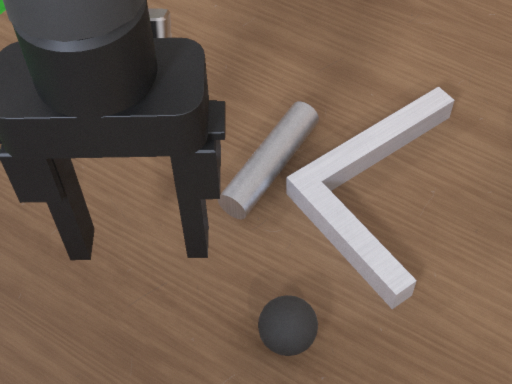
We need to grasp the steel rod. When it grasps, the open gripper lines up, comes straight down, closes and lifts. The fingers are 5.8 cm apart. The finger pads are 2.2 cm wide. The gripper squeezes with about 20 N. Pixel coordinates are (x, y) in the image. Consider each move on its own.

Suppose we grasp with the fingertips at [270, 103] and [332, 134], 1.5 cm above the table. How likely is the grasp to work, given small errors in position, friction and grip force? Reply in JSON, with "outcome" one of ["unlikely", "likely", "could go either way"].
{"outcome": "could go either way"}

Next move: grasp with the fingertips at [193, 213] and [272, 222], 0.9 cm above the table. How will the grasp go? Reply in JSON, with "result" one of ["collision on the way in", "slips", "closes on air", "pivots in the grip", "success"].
{"result": "slips"}
